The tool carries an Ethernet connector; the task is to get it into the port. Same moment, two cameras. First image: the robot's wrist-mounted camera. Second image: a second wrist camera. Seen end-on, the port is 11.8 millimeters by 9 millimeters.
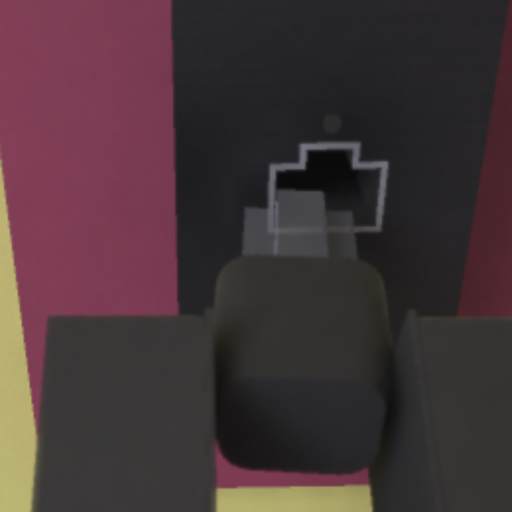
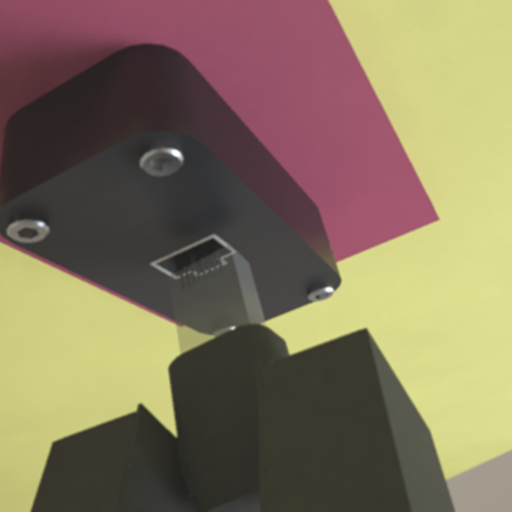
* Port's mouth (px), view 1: (326, 198)
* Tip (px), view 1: (296, 236)
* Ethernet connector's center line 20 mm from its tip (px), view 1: (297, 334)
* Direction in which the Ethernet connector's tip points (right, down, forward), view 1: [0.08, -0.66, 0.74]
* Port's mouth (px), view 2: (194, 257)
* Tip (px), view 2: (208, 268)
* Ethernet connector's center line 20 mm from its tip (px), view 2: (234, 386)
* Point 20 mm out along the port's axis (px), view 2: (211, 372)
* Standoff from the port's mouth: 5 mm
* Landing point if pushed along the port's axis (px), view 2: (205, 244)
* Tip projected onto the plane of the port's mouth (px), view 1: (292, 220)
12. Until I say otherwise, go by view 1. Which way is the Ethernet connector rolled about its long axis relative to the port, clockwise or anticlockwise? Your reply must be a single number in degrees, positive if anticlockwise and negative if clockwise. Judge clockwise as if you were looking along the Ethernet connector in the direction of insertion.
-2
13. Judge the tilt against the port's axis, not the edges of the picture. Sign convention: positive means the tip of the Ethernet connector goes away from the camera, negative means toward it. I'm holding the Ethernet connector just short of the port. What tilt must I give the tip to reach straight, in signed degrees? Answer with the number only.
2
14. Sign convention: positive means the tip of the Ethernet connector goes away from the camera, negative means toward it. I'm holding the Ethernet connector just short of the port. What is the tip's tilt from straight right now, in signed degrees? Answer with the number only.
-2
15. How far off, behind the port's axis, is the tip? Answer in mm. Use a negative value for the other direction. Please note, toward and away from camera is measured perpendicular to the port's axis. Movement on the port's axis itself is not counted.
1
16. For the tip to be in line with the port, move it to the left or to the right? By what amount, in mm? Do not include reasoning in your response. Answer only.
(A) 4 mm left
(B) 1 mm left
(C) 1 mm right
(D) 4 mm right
D
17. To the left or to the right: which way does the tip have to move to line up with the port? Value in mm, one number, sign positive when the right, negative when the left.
4
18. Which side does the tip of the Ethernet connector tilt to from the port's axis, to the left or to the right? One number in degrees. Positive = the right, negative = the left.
6
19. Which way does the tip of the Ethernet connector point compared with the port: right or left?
Right
